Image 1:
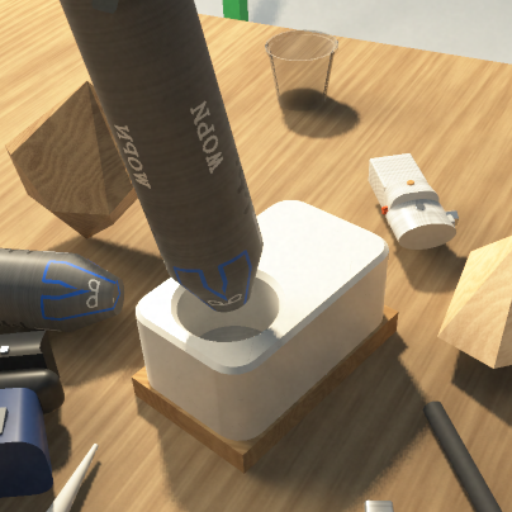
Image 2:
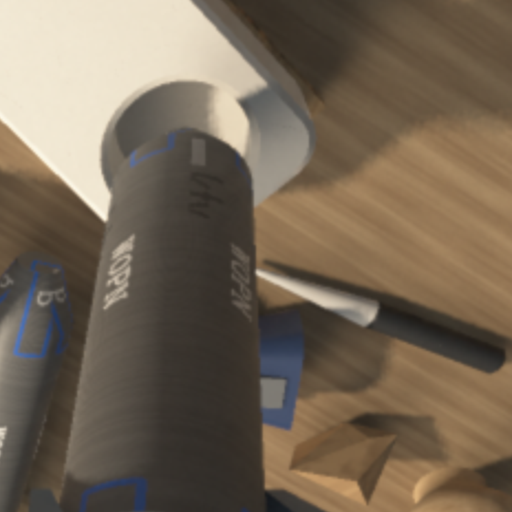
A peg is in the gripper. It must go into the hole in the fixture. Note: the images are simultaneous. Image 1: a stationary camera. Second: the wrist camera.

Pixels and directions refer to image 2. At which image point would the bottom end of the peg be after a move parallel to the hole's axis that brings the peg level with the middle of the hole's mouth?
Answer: (183, 150)
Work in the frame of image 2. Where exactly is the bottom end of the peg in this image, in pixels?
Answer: (182, 154)
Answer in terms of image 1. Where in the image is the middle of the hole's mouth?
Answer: (227, 301)
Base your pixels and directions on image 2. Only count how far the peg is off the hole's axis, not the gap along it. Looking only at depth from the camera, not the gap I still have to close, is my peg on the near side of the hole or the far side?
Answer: It's on the near side.
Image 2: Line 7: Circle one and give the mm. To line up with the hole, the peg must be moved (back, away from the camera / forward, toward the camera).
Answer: Back, away from the camera, 0.7 mm
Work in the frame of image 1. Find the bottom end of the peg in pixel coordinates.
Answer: (229, 297)
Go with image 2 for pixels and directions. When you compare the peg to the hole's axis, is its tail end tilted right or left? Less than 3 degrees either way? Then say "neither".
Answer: neither
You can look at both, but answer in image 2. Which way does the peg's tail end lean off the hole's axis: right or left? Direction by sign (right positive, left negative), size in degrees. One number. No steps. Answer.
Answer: -1
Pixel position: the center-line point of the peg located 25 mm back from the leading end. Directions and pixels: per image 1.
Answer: (209, 239)
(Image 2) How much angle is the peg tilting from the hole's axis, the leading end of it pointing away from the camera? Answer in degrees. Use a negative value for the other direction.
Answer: -11
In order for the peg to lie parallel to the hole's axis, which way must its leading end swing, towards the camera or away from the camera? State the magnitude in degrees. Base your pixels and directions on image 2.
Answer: 11 degrees away
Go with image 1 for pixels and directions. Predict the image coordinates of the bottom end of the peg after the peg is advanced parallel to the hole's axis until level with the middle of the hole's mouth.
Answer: (229, 303)
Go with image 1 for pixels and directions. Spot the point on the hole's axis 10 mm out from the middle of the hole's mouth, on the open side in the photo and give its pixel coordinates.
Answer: (225, 278)
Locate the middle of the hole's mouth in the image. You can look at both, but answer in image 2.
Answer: (177, 153)
